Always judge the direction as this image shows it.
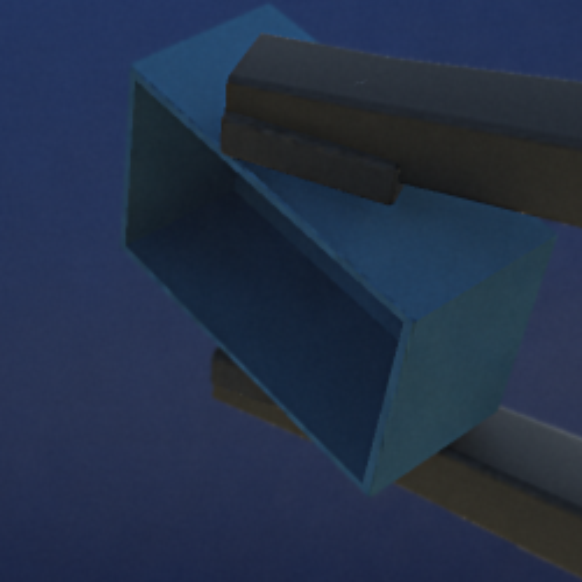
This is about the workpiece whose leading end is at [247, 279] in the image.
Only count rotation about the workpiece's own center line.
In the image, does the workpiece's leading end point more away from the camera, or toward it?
Toward
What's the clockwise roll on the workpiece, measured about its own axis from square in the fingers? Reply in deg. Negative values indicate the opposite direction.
+4
